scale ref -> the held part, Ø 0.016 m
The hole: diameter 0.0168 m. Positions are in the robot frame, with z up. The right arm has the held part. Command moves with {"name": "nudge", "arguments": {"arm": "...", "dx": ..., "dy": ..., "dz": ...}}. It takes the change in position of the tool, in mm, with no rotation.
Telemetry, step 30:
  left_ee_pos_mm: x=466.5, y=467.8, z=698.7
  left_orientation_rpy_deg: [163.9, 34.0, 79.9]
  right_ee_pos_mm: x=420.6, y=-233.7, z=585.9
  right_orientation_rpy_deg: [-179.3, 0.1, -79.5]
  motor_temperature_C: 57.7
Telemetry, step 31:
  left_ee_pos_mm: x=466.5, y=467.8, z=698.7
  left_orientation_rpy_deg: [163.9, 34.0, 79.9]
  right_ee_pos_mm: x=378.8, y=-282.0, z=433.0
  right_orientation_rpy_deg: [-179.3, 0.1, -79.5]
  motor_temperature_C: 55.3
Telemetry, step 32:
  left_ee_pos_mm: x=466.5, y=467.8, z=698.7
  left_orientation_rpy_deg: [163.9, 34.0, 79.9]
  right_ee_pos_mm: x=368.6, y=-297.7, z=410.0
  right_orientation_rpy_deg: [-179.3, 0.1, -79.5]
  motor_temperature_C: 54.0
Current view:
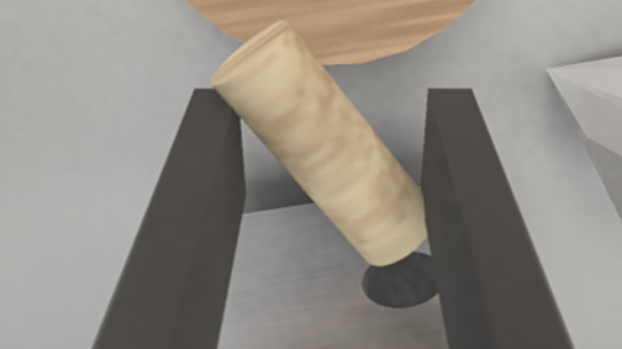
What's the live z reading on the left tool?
698.7
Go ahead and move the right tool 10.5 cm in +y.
{"name": "nudge", "arguments": {"arm": "right", "dx": 0.0, "dy": 105.0, "dz": 0.0}}
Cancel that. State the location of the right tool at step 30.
x=420.6, y=-233.7, z=585.9
